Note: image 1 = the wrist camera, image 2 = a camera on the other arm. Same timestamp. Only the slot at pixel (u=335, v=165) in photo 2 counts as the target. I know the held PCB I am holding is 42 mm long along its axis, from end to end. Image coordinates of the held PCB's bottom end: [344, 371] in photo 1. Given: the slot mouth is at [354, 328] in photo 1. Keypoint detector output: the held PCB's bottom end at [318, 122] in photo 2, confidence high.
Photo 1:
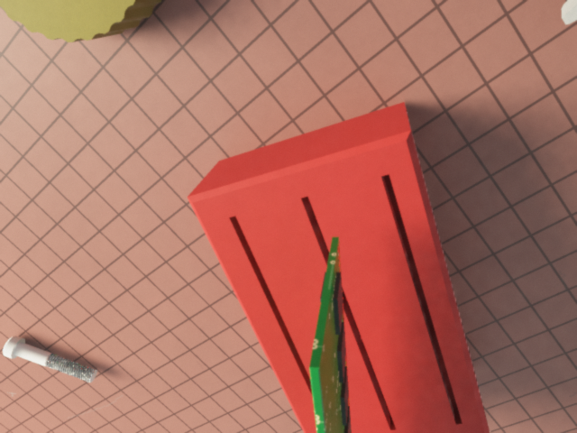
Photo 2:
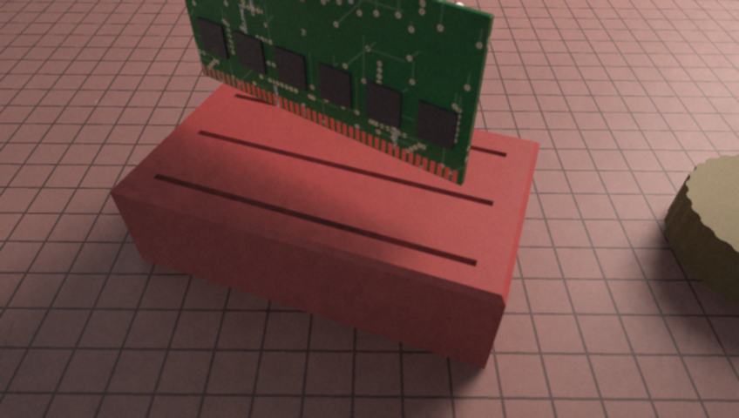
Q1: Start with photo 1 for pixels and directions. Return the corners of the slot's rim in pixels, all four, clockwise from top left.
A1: [303, 204], [310, 202], [395, 426], [389, 426]

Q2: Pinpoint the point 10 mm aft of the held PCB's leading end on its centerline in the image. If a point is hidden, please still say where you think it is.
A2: [342, 400]

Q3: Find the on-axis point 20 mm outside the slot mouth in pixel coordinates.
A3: [351, 381]

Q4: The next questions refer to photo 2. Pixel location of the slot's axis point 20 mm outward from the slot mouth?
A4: [331, 104]

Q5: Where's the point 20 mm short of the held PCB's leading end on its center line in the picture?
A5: [313, 55]

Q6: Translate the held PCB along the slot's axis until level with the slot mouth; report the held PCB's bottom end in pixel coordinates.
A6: [320, 151]

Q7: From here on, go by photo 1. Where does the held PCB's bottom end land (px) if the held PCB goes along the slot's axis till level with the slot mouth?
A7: [346, 346]

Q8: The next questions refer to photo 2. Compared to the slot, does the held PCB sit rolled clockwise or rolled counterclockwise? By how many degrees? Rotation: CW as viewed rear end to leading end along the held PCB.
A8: Clockwise, 14.5°

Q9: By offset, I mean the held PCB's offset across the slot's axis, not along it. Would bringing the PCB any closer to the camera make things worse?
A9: No

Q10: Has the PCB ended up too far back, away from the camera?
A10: Yes

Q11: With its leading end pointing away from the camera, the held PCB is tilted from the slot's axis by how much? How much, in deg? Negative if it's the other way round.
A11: 0.0

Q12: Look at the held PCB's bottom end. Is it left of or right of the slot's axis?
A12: Left

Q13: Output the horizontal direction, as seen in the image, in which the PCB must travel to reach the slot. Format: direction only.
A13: right

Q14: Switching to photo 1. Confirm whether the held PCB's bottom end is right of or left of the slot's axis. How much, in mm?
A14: Left, 1.8 mm

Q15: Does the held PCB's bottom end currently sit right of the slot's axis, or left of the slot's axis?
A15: Left
